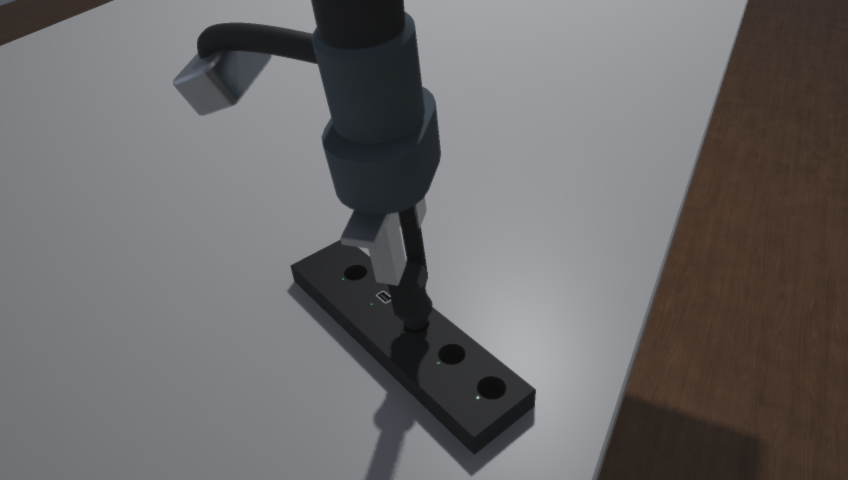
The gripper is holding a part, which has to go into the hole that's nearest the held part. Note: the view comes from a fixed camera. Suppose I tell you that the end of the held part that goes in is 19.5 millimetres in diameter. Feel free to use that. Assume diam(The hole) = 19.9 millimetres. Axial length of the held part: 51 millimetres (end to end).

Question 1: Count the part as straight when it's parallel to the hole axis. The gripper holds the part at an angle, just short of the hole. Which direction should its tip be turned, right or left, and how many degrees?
Left, 3 degrees

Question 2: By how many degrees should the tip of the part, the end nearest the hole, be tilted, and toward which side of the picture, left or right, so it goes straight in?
3° to the left

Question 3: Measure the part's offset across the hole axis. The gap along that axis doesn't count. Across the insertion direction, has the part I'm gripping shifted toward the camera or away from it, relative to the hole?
It has shifted toward the camera.

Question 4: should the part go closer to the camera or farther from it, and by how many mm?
farther from the camera, 2.0 mm

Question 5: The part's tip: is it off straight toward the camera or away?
Away, by 9°.

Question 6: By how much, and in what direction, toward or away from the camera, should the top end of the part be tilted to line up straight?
9° away from the camera
